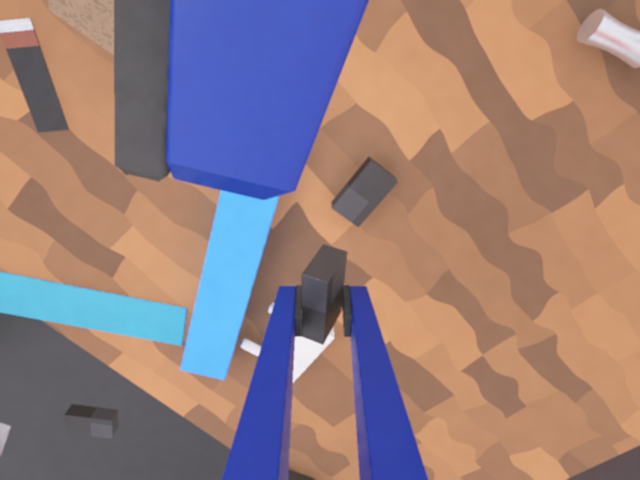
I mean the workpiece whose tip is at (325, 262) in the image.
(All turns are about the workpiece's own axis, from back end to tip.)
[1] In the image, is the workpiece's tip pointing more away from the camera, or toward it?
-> toward
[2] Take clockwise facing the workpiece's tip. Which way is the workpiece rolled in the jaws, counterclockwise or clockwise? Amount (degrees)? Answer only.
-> clockwise, 24°
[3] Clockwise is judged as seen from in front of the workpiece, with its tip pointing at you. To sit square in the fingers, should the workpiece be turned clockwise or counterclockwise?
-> counterclockwise
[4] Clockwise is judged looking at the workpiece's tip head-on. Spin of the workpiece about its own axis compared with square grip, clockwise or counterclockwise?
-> clockwise
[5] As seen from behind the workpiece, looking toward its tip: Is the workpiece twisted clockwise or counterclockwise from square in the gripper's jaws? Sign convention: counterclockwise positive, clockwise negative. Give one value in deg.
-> 24
